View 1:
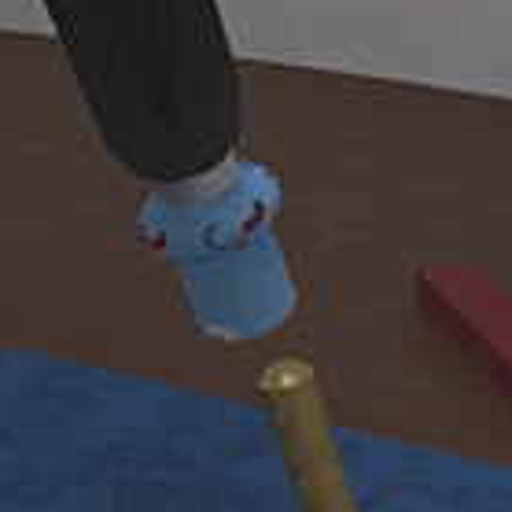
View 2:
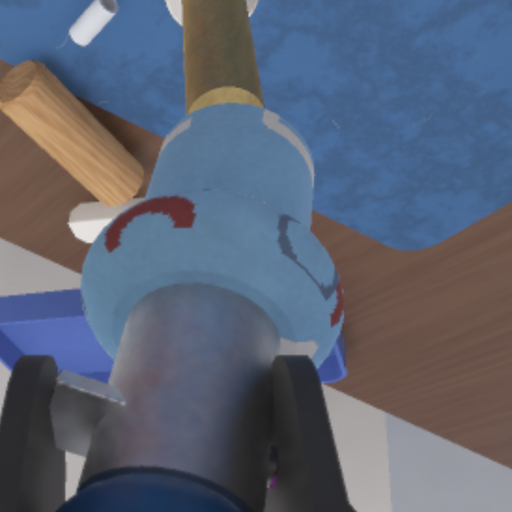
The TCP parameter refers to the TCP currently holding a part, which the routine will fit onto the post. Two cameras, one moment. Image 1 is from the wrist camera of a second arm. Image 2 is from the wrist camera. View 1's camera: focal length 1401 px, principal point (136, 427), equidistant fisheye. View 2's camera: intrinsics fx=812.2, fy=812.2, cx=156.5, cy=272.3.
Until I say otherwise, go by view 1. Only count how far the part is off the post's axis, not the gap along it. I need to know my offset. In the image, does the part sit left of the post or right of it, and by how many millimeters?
Left of it, 3 mm
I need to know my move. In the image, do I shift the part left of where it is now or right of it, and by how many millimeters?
Right of it, 3 mm
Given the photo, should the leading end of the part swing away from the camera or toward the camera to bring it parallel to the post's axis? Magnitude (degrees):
toward, 10°
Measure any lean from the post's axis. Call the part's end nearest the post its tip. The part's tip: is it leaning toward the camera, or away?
away
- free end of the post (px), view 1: (281, 367)
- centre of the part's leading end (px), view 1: (248, 312)
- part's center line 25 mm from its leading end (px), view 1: (206, 201)
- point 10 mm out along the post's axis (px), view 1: (266, 321)
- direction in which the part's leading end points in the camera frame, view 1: [0.34, 0.77, 0.54]
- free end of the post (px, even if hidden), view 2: (227, 130)
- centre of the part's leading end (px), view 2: (235, 169)
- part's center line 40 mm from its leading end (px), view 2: (182, 438)
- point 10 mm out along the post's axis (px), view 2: (231, 174)
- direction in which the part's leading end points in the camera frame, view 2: [0.18, -0.67, 0.72]
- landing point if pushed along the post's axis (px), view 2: (229, 113)
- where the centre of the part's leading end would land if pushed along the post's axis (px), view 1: (268, 370)
